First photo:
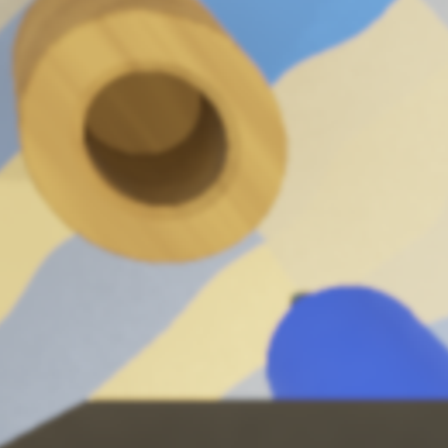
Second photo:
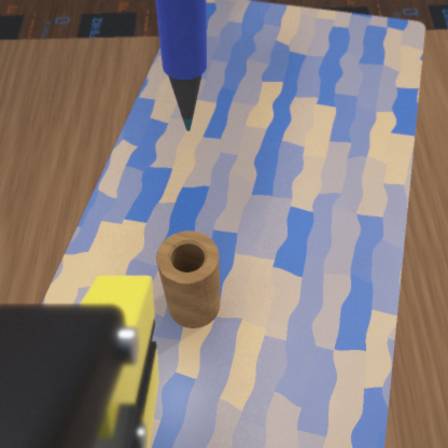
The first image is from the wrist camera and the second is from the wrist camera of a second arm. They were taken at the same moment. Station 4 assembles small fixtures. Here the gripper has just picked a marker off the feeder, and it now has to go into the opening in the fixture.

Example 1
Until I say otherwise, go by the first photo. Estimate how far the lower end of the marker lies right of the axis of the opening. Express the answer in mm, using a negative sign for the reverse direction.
6.9
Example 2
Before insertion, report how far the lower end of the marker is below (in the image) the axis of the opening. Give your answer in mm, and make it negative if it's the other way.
1.5
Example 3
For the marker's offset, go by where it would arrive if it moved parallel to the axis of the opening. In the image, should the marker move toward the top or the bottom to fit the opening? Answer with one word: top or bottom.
top
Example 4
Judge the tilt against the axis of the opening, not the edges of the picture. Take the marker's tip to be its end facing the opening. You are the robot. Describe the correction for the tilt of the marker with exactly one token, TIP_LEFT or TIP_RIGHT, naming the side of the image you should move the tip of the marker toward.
TIP_RIGHT
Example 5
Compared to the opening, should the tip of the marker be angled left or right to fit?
Right.
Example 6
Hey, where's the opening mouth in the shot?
(157, 141)
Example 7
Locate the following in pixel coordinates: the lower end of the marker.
(298, 298)
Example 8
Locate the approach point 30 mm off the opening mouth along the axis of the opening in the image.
(177, 187)
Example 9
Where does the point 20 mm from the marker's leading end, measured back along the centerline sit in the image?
(338, 349)
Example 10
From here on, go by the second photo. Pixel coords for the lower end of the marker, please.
(188, 129)
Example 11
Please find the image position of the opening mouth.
(187, 256)
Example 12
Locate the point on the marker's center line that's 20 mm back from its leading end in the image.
(185, 80)
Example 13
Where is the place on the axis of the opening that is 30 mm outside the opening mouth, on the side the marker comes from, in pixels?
(182, 220)
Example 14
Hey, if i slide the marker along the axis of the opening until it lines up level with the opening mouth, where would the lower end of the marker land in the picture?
(199, 250)
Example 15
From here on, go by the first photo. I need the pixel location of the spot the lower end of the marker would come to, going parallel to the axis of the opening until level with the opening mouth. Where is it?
(213, 148)
